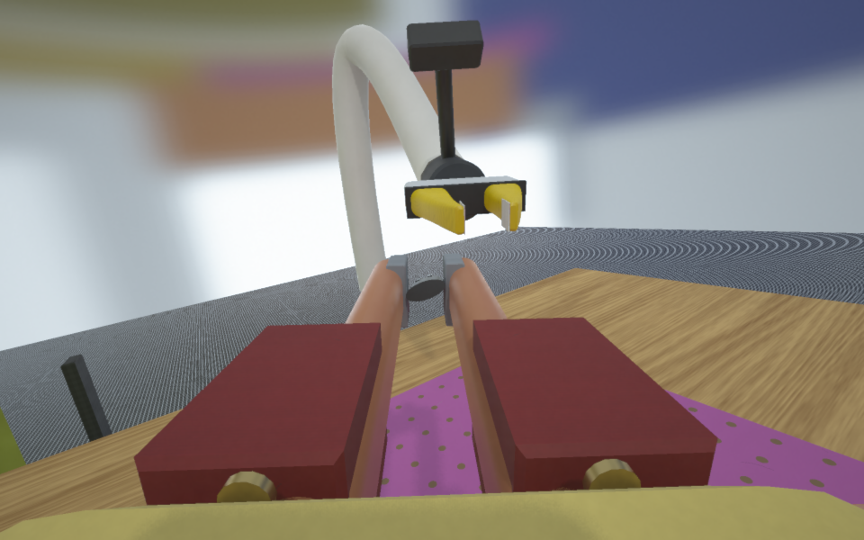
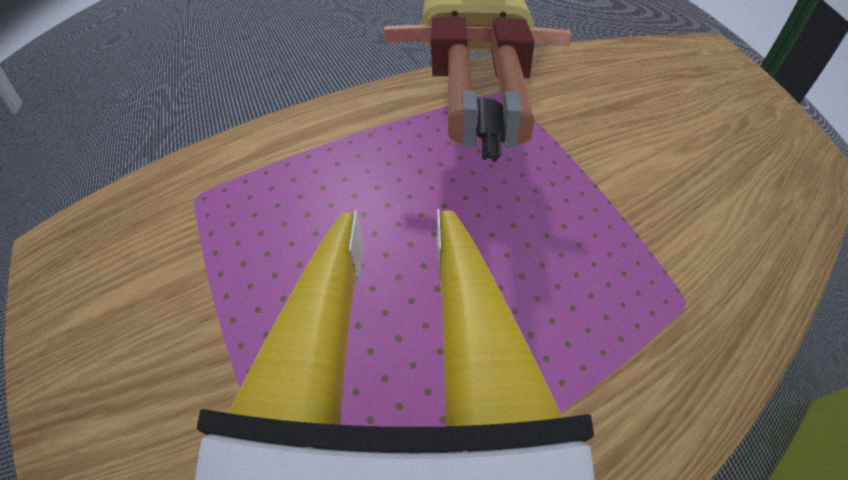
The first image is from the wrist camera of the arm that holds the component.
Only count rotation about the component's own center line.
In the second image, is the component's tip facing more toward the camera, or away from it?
toward

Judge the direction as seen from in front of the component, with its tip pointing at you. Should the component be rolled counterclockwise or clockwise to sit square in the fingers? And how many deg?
counterclockwise, 18°

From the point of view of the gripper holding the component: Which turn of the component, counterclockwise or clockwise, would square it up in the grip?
clockwise
